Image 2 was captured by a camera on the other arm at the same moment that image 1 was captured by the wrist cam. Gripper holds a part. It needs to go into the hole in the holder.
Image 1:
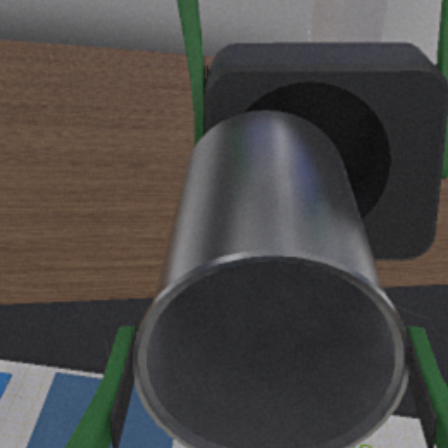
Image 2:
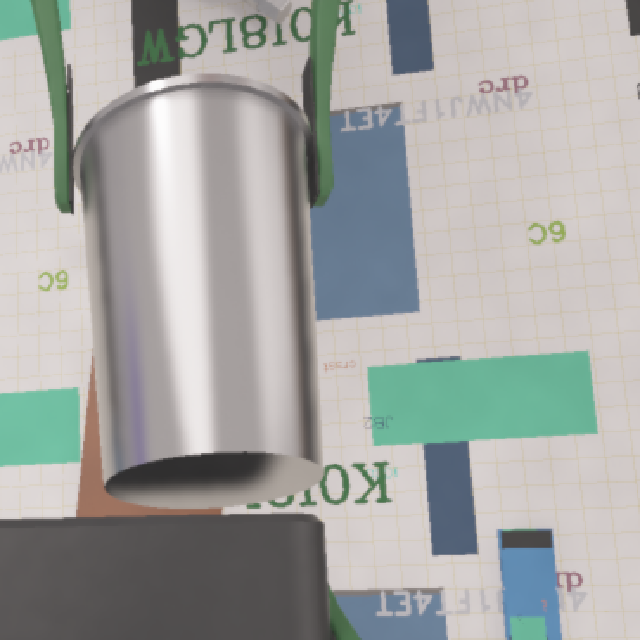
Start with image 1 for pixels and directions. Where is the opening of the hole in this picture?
[307, 164]

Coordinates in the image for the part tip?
[264, 186]

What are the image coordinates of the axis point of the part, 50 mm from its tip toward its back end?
[268, 295]

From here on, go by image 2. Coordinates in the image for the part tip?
[212, 483]

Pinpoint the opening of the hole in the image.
[154, 526]

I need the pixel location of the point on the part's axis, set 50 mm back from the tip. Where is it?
[197, 259]

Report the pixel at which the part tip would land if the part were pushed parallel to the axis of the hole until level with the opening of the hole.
[214, 526]

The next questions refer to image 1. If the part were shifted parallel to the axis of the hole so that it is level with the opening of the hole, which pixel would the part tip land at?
[264, 175]

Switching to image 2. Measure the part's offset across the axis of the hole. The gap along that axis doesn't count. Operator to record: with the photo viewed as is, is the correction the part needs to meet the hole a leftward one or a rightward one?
Leftward

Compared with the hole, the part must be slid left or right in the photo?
Left

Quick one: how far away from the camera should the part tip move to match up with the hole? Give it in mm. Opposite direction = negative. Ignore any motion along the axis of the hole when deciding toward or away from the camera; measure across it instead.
-4

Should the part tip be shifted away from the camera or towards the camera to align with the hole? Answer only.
Towards

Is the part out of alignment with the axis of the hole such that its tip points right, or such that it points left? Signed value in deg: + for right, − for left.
+1

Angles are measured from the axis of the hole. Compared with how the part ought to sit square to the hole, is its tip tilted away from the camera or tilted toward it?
Toward it

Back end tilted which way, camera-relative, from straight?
Away from the camera.

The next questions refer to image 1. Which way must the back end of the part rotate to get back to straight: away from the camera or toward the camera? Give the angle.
Toward the camera, 8°

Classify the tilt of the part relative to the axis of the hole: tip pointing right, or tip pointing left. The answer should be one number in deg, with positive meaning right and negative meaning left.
0
